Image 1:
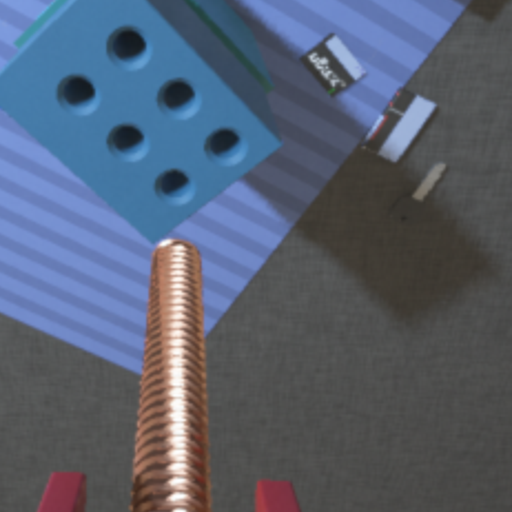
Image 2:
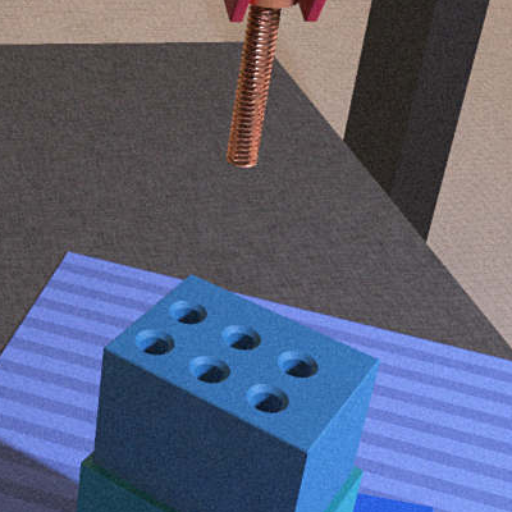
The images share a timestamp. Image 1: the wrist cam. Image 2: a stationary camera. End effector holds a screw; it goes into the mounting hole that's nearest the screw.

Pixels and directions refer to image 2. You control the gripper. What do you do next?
It's lined up and straight, so push it straight in.
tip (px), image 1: (176, 258)
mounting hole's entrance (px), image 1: (179, 99)
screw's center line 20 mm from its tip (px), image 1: (174, 332)
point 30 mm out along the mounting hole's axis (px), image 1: (178, 137)
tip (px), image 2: (241, 161)
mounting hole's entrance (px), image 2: (209, 369)
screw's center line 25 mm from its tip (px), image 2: (252, 90)
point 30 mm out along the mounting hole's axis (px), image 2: (220, 301)
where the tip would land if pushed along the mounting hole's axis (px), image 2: (208, 369)
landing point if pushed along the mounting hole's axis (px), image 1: (180, 99)
